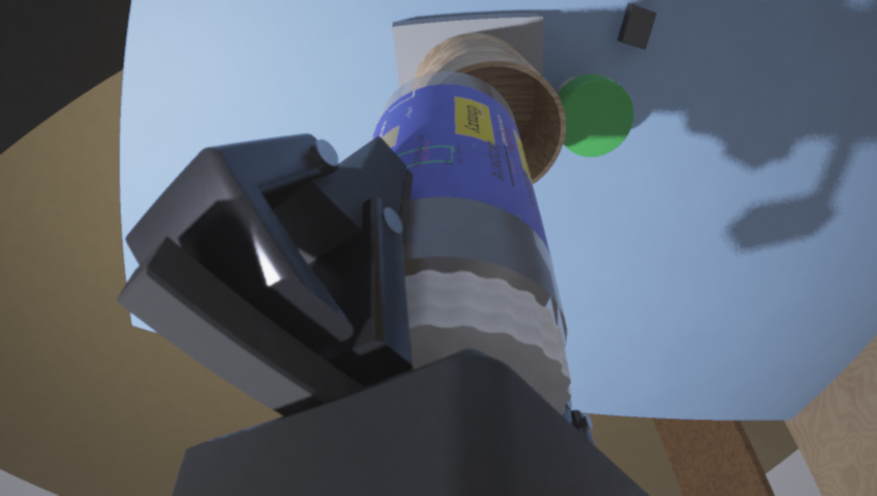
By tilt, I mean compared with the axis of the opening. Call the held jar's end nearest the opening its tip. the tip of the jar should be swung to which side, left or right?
left

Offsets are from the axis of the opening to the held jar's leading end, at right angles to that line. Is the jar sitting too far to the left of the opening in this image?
Yes

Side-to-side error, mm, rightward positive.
-17 mm

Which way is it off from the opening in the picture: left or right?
Left

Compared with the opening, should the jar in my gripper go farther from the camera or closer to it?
It should go farther from the camera.
